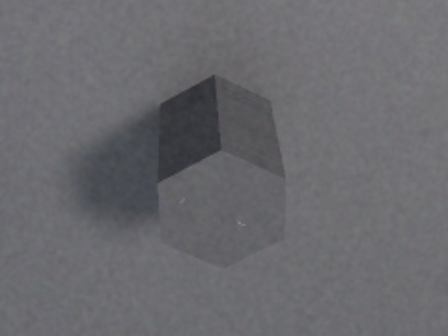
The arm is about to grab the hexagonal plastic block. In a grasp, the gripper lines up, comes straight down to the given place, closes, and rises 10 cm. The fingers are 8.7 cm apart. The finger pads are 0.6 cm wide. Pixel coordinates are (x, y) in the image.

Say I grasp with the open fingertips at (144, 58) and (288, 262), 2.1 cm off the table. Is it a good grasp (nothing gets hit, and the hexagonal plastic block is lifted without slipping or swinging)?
Yes
